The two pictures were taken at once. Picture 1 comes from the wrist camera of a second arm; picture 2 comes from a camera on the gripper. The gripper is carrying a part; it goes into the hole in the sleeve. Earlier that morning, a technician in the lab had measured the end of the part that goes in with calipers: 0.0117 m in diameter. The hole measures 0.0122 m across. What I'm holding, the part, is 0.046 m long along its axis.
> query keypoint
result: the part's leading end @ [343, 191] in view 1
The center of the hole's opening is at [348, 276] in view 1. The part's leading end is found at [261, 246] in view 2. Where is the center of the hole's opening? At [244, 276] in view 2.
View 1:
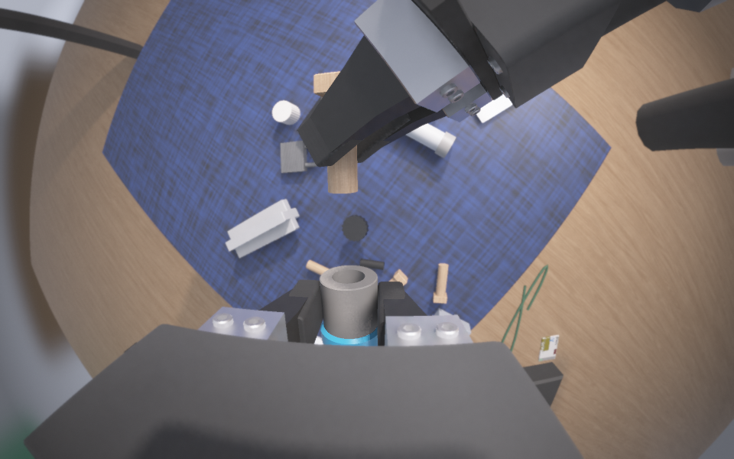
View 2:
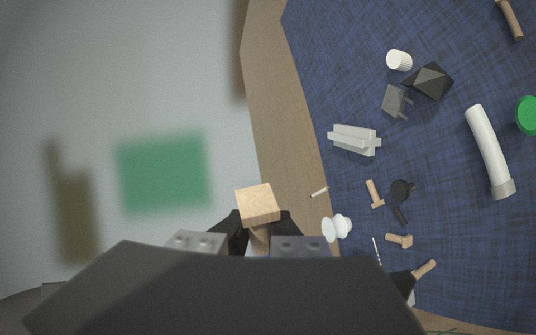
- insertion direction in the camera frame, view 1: [0.01, 0.96, 0.28]
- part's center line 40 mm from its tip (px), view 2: [257, 207]

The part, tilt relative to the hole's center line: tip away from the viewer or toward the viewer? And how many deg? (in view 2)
0°

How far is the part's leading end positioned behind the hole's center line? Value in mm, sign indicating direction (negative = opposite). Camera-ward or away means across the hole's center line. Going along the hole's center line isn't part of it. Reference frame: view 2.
6

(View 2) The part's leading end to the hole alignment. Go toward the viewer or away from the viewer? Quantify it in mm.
toward, 6 mm
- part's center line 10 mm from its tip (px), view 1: [342, 166]
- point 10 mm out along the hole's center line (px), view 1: [347, 250]
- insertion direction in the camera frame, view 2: [0.02, 0.73, 0.69]
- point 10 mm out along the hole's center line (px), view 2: [242, 271]
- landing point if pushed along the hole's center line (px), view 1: [345, 259]
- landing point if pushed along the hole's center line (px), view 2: [263, 264]

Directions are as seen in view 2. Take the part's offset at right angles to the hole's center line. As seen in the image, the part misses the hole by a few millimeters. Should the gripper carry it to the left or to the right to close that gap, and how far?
To the left, 15 mm

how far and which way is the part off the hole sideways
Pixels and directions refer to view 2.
15 mm right

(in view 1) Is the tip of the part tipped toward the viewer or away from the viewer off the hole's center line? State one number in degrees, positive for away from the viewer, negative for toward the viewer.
0
